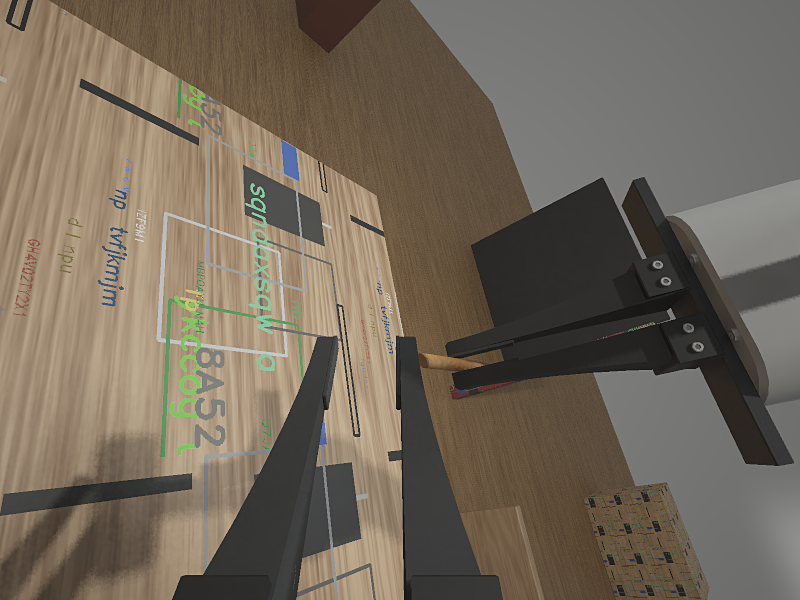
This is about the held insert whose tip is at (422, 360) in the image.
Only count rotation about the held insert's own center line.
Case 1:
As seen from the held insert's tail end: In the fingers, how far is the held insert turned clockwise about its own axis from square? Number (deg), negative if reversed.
29.1
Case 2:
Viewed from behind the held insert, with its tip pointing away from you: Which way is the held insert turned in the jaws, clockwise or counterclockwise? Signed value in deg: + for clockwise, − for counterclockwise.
29.1
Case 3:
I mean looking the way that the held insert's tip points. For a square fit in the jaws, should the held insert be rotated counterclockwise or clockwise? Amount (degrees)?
counterclockwise, 29.1 deg
